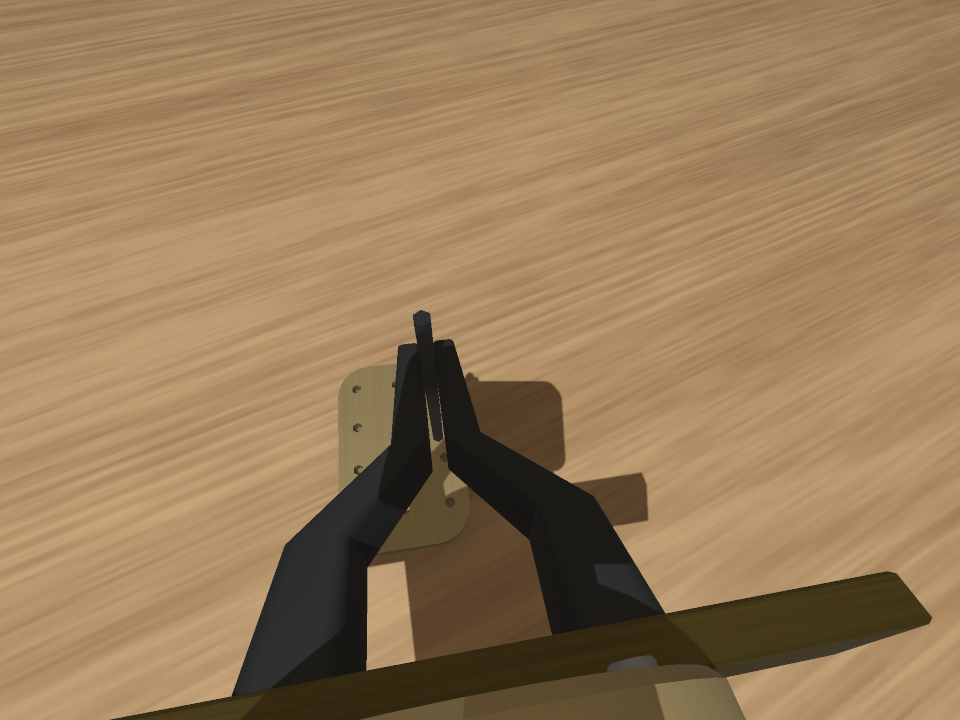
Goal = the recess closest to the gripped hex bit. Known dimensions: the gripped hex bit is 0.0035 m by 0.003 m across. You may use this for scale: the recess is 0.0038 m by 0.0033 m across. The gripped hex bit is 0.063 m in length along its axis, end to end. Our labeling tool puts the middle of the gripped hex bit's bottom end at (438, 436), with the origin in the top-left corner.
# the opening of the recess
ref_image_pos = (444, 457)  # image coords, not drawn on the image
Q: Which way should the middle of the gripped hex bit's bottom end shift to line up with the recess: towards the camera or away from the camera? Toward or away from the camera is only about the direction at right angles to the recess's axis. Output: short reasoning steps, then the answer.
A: Tip at (438, 436), recess at (444, 457)
Gap along the axis ≈ 30.0 mm
Pushed straight in, it lands at (441, 463)
Its miss has a component of 5.0 px towards the camera
Scale that way ≈ 2.66 px/mm
Offset = 5.0 / 2.66 = 1.9 mm
Final answer: away
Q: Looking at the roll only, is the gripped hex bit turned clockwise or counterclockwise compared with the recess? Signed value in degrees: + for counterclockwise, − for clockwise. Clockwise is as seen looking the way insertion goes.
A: 0
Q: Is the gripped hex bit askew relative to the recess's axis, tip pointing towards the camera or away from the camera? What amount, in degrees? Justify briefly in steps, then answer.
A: If it were straight, the gripped hex bit would be seen about 19° from end-on
It's seen about 19° from end-on
Its top leans 19 - 19 = 0°
Final answer: 0°
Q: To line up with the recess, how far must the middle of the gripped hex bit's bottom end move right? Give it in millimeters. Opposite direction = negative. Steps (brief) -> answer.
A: Tip at (438, 436), recess at (444, 457)
Gap along the axis ≈ 30.0 mm
Pushed straight in, it lands at (441, 463)
Its miss has a component of 3.4 px left
Scale that way ≈ 2.72 px/mm
Offset = 3.4 / 2.72 = 1.2 mm
Final answer: 1.2
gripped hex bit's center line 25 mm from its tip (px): (433, 404)
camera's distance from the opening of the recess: 15.9 cm
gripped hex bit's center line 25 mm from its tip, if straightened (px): (433, 404)
